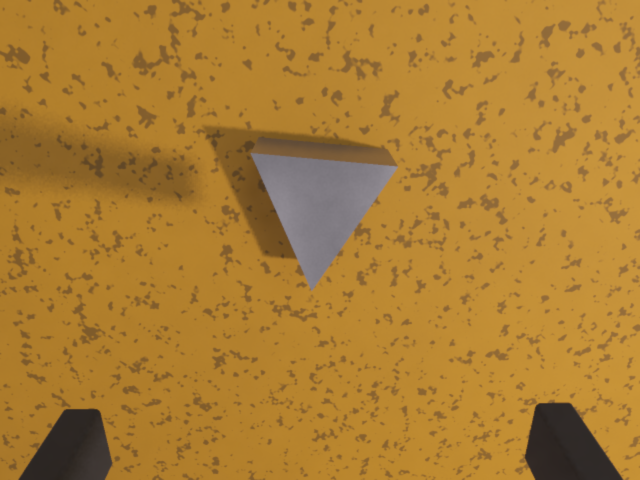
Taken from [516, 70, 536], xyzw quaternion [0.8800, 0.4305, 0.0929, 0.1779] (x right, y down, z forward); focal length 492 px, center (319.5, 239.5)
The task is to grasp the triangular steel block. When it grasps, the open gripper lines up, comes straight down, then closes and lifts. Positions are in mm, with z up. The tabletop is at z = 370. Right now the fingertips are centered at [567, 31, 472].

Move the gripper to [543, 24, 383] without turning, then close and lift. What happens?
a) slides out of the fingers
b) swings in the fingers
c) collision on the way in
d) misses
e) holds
c

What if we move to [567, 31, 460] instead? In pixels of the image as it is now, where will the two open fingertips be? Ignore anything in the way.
[128, 392] and [501, 387]

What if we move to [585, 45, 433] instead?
[258, 335] and [548, 331]

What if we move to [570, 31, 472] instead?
[121, 447] and [537, 441]

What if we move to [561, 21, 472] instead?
[40, 441] and [460, 435]
